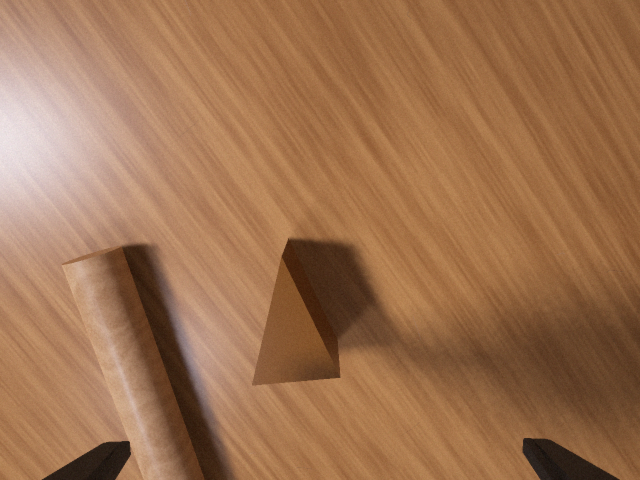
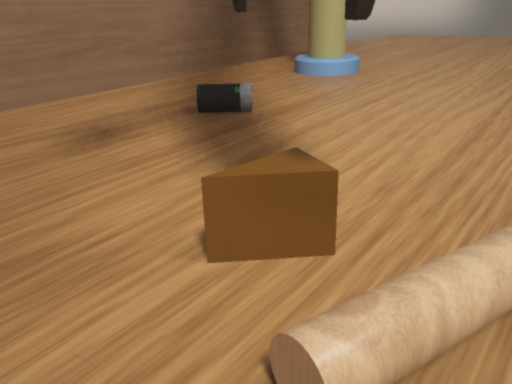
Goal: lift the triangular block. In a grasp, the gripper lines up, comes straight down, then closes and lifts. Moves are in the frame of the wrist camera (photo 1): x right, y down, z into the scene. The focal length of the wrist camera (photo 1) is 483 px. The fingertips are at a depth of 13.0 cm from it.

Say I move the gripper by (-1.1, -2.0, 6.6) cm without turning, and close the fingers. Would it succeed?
Yes
